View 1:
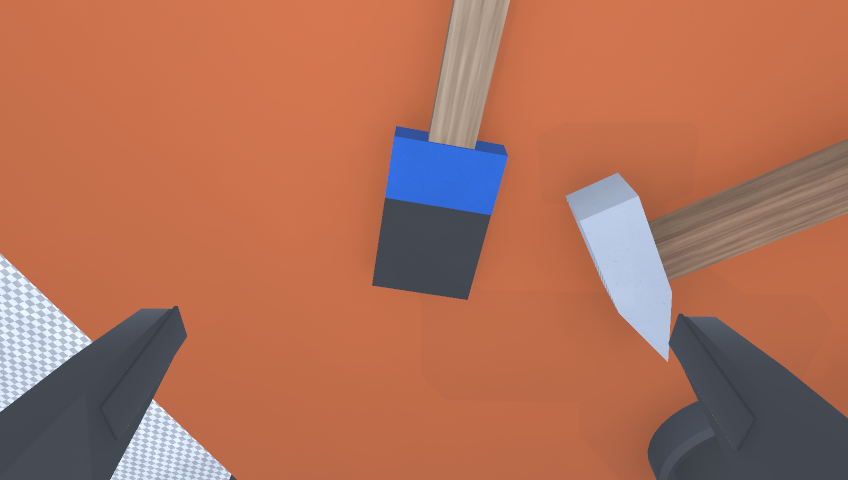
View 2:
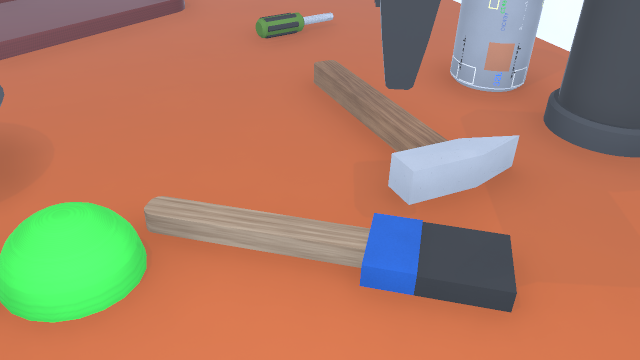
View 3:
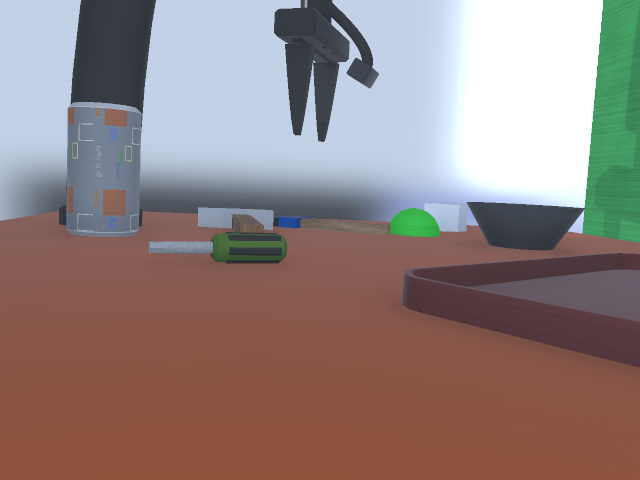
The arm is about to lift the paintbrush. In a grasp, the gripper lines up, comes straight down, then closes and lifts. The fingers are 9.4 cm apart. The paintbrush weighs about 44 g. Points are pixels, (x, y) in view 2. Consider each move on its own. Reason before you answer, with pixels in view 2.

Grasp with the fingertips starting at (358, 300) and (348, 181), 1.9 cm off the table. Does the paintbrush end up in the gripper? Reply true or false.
Way in: clear.
Between the pads: nothing. They close 0.7 cm short of it.
Answer: false

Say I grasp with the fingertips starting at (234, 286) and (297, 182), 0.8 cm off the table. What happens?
Way in: clear.
The fingers overlap it by 0.4 cm from their tips.
Width at the pads: 1.8 cm
Once gripped, the pads press on it head-on.
Weight: about 44 g
Center of mass: (357, 246), 4.7 cm horizontally from the middle of where it's gripped
The pads can hold that.
Answer: It's held firmly, and lifts cleanly.
